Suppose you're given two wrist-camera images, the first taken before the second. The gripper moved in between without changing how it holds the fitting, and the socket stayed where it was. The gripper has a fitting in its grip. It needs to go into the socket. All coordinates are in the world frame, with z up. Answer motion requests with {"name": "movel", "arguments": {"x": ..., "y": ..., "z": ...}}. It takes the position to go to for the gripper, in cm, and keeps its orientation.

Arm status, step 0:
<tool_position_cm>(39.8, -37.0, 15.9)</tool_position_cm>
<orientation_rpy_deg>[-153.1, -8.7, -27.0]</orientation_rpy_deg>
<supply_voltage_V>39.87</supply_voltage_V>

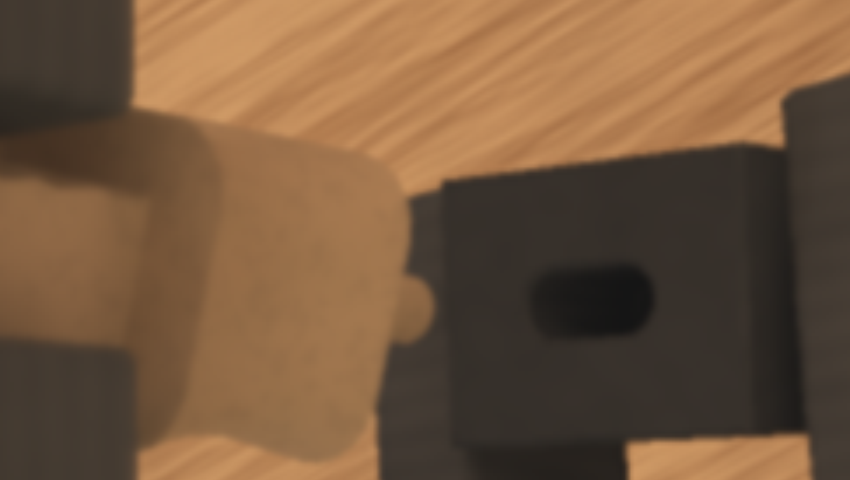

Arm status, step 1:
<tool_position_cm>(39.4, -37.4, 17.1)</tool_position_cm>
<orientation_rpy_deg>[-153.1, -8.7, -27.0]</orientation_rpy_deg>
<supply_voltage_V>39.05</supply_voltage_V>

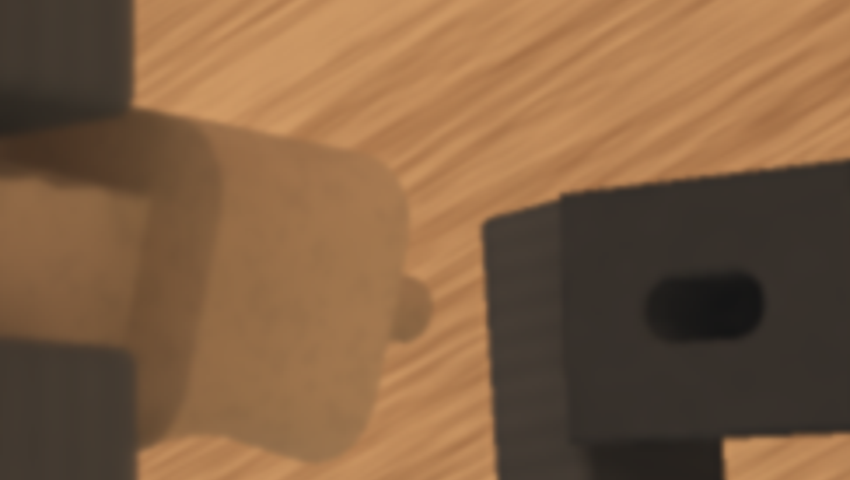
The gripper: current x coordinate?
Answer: 39.4
